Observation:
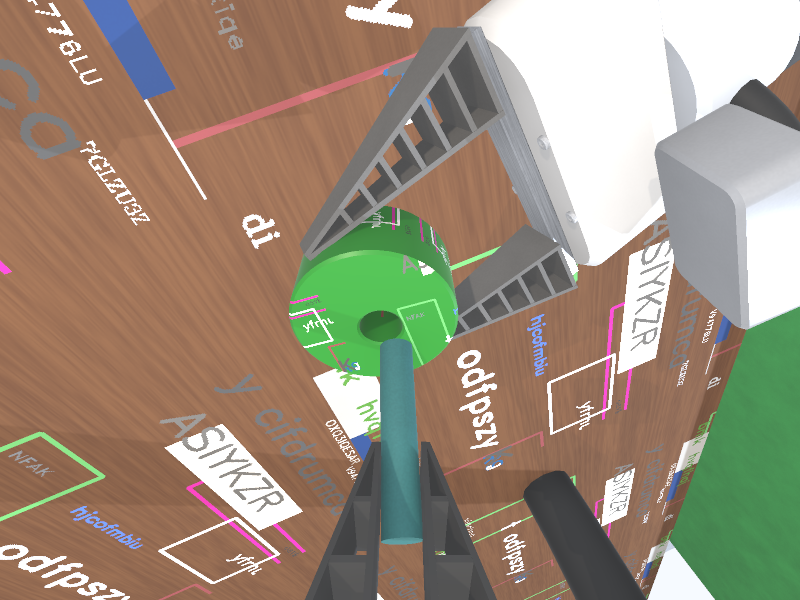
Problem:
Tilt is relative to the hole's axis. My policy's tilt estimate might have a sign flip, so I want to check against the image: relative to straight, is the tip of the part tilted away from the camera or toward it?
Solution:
The tip is tilted toward the camera.

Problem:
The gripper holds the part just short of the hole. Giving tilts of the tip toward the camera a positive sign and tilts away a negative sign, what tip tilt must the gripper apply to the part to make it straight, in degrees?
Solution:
-13.2°

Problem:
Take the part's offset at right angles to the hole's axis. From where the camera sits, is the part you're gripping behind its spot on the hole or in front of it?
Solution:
Behind

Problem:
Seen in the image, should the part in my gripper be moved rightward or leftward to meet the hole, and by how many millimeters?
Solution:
Leftward, 5.6 mm

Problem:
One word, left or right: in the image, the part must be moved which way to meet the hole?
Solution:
left
